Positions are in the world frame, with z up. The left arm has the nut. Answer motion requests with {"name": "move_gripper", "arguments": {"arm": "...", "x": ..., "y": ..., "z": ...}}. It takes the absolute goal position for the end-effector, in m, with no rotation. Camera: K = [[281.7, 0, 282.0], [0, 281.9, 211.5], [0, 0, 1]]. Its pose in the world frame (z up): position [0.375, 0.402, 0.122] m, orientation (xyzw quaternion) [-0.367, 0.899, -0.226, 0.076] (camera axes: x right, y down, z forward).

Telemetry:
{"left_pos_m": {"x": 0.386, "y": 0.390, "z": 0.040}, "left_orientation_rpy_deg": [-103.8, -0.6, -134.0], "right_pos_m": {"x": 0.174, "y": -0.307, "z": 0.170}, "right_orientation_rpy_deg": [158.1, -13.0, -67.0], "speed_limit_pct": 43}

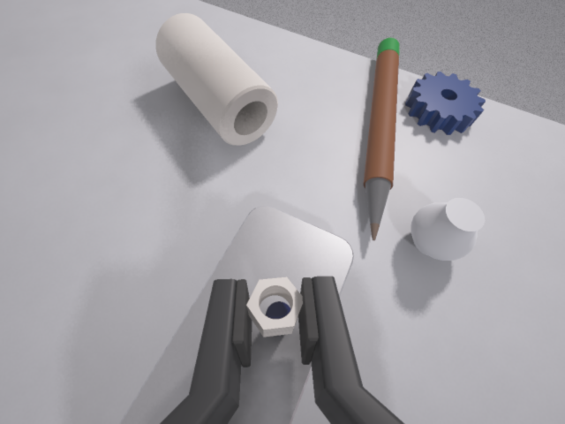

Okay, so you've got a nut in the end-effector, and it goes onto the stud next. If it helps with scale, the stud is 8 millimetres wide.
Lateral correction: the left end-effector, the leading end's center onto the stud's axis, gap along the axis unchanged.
{"name": "move_gripper", "arguments": {"arm": "left", "x": 0.385, "y": 0.390, "z": 0.040}}

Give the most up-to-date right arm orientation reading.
[158.1, -13.0, -67.0]

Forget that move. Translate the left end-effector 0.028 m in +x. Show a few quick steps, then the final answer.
Now at {"x": 0.386, "y": 0.390, "z": 0.040}
Move by {"x": 0.028, "y": 0.000, "z": 0.000}
x: 0.386 + 0.028 = 0.414
y: 0.390 + 0.000 = 0.390
z: 0.040 + 0.000 = 0.040
Answer: {"name": "move_gripper", "arguments": {"arm": "left", "x": 0.414, "y": 0.390, "z": 0.040}}
